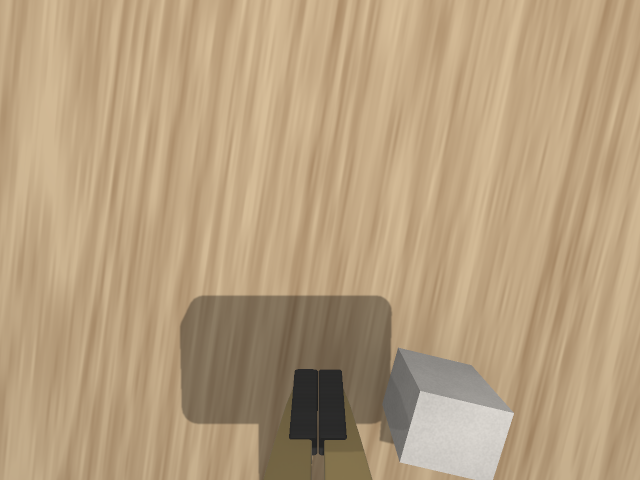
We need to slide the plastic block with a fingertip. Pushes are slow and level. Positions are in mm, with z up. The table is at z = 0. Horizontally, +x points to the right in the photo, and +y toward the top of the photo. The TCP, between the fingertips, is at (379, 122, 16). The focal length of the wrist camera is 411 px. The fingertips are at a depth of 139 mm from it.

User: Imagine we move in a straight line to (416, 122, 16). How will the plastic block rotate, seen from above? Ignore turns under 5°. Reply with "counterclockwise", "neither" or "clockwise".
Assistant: clockwise

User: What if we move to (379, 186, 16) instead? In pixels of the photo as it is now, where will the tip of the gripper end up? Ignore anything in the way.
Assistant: (318, 187)

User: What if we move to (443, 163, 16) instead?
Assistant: (516, 257)
